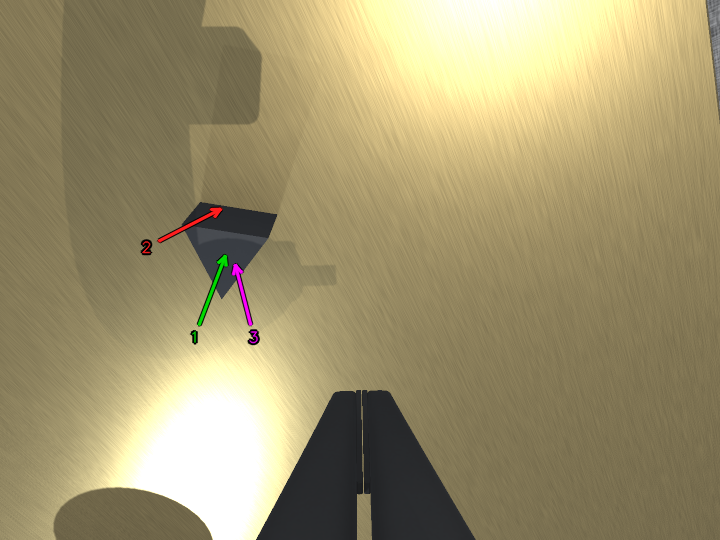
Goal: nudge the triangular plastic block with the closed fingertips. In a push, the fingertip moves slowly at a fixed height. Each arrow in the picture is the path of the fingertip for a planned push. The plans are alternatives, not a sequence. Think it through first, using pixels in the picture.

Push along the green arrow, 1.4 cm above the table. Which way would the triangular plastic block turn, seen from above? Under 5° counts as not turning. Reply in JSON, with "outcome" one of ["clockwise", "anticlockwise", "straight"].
Center of mass: [231, 241]
Path: [199, 324] to [225, 256]
The line of the push goes through the center of mass.
The fingertip meets that side 47° from head-on, so it slides along it, and the force ends up right of the center of mass.
That turns it counterclockwise.
Answer: {"outcome": "anticlockwise"}

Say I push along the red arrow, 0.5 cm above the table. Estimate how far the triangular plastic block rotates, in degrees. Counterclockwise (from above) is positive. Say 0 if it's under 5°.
Center of mass: [231, 241]
Path: [159, 240] to [220, 209]
Looking along the push, its line passes 1.6 cm left of the center of mass.
Pushing on the left turns it clockwise.
Answer: -51
